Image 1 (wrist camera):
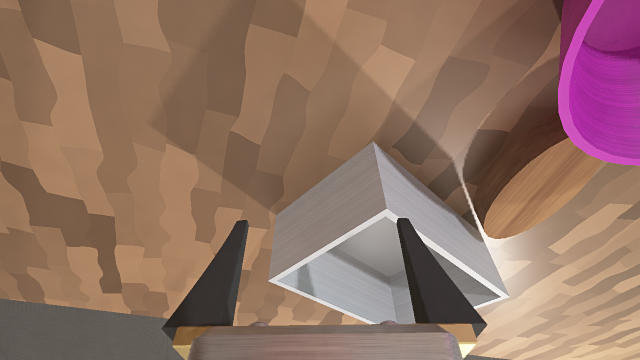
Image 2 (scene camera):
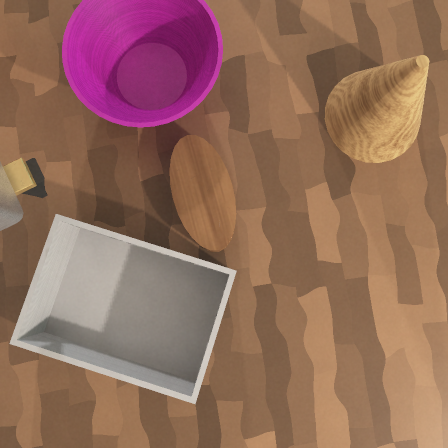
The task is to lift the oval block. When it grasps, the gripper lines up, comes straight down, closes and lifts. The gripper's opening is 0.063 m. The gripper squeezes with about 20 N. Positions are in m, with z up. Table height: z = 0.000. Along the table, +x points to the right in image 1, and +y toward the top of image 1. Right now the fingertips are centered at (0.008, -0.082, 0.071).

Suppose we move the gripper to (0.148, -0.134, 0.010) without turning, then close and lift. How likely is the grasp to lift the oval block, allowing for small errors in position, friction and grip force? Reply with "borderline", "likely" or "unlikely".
borderline

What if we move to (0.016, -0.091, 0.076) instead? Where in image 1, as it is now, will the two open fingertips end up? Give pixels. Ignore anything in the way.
(268, 244) and (415, 242)

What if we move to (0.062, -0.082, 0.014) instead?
(362, 141) and (476, 139)

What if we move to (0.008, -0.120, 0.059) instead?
(262, 250) and (381, 248)

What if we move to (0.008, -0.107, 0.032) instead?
(265, 196) and (377, 194)
